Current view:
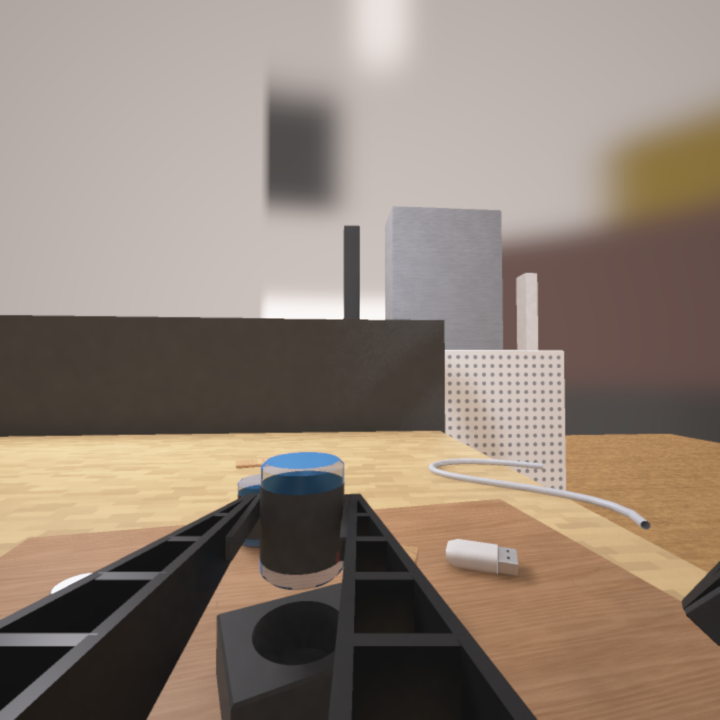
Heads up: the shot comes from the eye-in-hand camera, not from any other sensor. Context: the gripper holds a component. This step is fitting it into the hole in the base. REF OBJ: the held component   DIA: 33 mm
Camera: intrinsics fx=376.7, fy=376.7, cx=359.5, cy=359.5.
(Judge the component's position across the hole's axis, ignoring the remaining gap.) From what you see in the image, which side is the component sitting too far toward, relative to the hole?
The right

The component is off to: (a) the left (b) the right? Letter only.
b

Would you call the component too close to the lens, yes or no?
No

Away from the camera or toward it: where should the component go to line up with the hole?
Toward it

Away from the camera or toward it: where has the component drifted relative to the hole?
Away from it
